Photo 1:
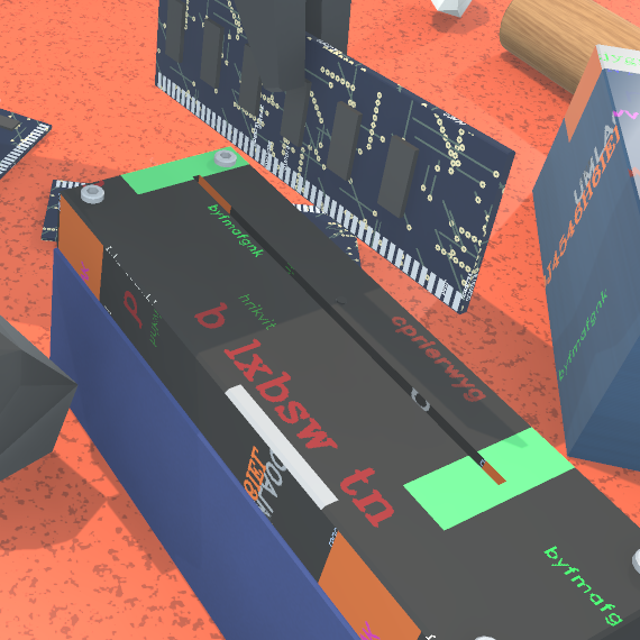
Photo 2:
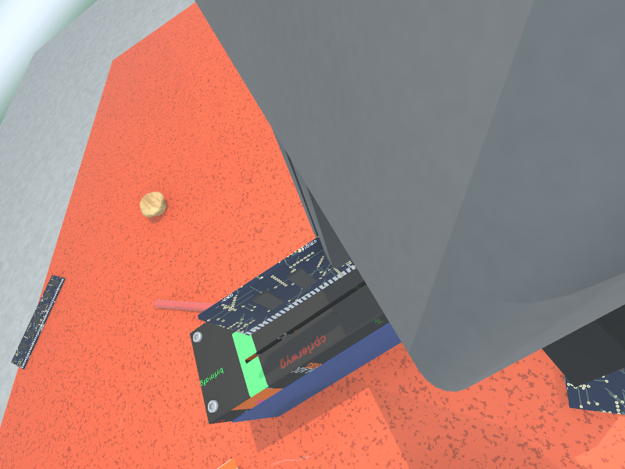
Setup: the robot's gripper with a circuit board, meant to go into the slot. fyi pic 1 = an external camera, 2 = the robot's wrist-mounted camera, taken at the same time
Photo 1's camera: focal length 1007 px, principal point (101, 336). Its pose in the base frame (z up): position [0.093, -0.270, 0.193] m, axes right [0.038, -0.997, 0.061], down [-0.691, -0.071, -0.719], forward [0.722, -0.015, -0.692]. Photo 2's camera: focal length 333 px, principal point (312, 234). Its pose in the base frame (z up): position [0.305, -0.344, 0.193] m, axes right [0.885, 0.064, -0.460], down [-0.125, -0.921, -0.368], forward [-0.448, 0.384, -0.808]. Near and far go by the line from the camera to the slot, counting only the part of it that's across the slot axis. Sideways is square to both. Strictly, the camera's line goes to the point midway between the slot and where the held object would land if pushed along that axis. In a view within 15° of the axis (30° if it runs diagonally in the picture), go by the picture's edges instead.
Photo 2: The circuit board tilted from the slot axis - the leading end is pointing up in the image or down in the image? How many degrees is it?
Down, 4.8°

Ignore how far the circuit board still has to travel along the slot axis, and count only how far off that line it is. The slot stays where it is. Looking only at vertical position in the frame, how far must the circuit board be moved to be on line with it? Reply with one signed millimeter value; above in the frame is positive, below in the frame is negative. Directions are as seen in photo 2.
-17.2 mm

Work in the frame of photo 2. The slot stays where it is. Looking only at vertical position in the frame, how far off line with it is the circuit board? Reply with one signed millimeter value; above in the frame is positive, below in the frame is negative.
+17.2 mm

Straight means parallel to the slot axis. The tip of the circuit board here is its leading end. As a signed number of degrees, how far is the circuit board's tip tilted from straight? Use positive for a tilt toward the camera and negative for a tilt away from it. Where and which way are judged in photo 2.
-2.2°

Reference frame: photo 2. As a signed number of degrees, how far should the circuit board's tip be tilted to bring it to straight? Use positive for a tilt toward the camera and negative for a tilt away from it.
+2.2°

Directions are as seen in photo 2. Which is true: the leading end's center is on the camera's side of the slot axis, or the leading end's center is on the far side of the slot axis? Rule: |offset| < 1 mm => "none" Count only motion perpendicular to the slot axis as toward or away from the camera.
Camera's side

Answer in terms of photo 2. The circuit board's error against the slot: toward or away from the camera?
Toward
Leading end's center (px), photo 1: (285, 180)
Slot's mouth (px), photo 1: (326, 306)
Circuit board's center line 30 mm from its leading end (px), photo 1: (306, 35)
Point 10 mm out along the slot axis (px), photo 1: (337, 267)
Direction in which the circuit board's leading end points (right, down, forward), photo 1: [-0.01, 0.77, 0.63]
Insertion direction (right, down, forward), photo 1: [-0.06, 0.72, 0.69]
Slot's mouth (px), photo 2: (330, 305)
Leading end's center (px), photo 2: (352, 268)
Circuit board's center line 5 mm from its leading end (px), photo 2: (348, 264)
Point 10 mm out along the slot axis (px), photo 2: (320, 300)
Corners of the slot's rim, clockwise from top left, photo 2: (248, 357), (421, 242), (424, 245), (249, 361)
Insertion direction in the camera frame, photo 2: [0.46, 0.37, 0.81]
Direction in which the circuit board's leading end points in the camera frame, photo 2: [0.39, 0.42, 0.82]
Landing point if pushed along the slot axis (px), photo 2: (367, 280)
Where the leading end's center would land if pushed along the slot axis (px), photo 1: (269, 250)

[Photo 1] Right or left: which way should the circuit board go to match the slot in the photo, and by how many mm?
Right, 13.9 mm

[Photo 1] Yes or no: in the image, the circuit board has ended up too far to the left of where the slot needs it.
Yes
